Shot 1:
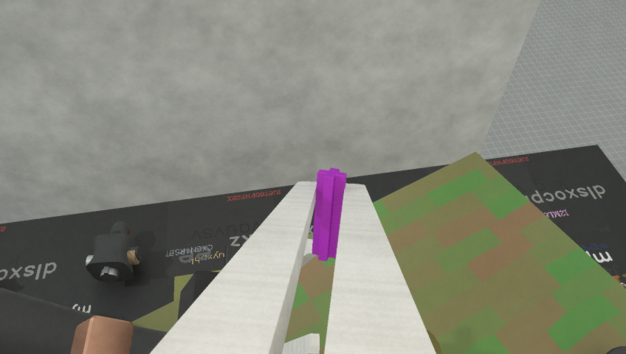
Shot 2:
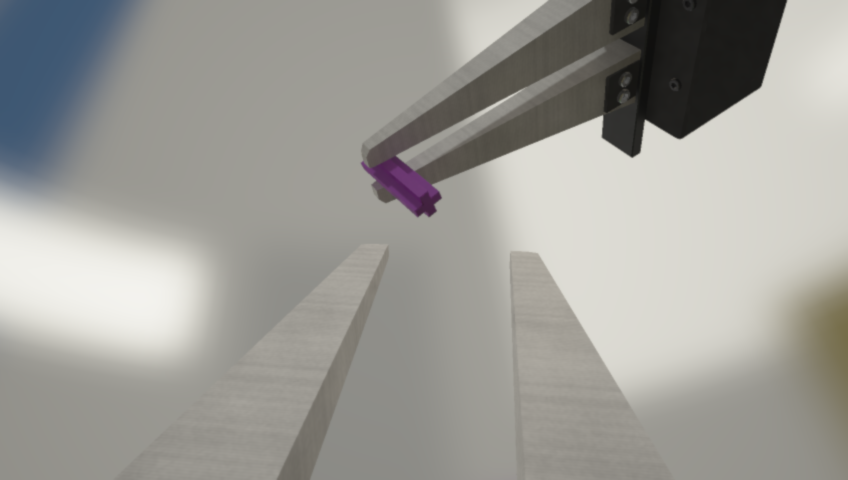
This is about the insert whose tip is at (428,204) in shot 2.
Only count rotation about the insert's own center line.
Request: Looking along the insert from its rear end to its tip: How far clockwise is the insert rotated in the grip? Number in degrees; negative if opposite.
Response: 9
